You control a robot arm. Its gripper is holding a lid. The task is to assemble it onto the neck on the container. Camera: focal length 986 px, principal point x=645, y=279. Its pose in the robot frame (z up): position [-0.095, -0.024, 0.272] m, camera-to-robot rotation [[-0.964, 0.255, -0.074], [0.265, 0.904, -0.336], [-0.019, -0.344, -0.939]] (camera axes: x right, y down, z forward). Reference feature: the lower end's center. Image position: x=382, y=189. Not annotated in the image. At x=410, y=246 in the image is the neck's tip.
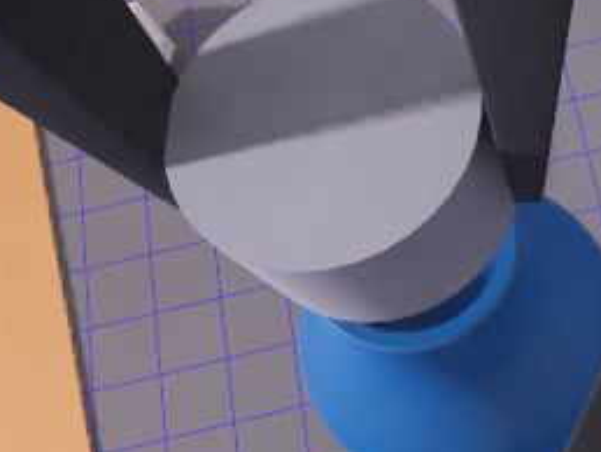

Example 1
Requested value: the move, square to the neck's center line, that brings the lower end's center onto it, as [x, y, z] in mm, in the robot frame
[1.2, 0.1, 0.0]

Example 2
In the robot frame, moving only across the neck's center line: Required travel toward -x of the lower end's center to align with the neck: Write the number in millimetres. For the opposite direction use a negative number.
-1.2

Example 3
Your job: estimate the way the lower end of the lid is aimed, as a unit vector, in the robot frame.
[-0.07, -0.02, -1.00]

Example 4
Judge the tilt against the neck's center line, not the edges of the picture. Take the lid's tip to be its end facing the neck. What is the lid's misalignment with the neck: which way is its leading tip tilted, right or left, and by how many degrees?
Right, 3.9 degrees

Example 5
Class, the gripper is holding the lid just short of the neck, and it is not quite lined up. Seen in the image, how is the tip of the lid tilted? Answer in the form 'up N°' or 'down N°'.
up 2.0°

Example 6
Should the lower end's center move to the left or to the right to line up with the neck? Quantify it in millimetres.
left, 1.2 mm

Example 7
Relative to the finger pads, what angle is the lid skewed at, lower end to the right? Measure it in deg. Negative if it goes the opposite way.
+5.8

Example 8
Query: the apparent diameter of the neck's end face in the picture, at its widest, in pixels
213 px

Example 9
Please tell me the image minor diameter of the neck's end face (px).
189 px

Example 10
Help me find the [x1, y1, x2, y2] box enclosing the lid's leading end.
[248, 66, 518, 322]

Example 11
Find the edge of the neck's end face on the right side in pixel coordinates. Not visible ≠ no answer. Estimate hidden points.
x=515, y=246

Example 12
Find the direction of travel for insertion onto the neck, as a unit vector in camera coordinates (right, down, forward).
[0.02, 0.34, 0.94]

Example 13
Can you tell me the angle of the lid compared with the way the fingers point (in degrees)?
6.4°

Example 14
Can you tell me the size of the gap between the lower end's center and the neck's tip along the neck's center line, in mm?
22.9 mm

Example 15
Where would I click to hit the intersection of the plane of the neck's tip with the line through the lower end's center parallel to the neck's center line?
x=417, y=244
